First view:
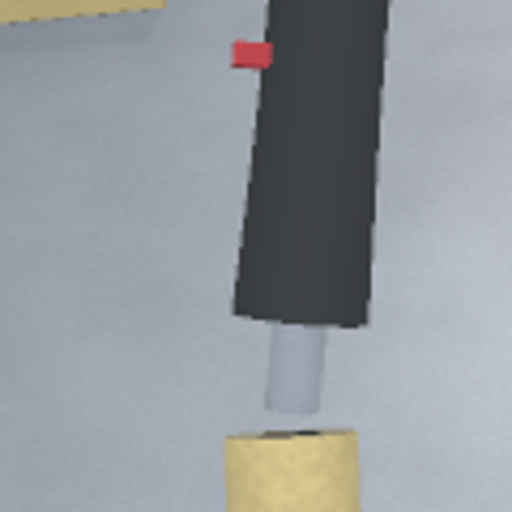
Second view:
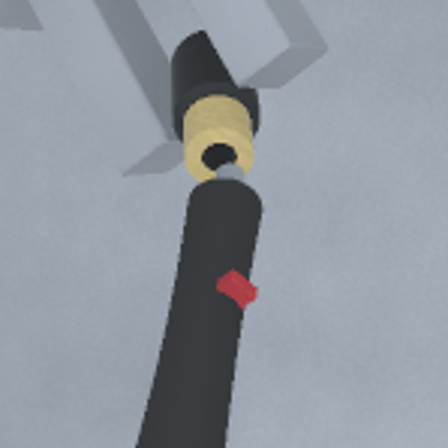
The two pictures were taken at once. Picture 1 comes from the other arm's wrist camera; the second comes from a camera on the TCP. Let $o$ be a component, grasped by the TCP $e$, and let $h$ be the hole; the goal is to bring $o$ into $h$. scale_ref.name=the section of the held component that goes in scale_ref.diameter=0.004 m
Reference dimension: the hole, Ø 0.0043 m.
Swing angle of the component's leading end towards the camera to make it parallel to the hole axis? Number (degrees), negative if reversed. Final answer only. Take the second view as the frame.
-1.2
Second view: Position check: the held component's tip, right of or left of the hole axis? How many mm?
right, 1.3 mm
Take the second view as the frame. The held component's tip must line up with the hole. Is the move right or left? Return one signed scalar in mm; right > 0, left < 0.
-1.3
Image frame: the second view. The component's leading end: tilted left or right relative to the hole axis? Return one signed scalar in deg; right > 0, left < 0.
9.4
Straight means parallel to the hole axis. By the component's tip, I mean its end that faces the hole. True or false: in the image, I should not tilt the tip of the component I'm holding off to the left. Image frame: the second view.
False
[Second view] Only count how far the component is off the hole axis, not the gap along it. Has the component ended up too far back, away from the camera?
Yes
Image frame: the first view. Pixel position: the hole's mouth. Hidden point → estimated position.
(290, 434)
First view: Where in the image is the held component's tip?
(291, 410)
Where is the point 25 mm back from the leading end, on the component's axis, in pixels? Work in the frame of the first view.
(323, 63)
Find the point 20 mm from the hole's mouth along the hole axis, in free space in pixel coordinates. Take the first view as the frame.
(277, 152)
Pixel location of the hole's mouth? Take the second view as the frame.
(219, 157)
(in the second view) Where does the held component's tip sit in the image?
(230, 174)
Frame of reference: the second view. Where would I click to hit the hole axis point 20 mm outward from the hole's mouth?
(226, 257)
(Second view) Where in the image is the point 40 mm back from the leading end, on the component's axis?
(188, 406)
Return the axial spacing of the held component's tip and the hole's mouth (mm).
1.5 mm
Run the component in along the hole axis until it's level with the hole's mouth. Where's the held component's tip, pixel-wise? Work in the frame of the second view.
(230, 167)
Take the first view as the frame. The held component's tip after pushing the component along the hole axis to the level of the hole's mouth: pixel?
(292, 432)
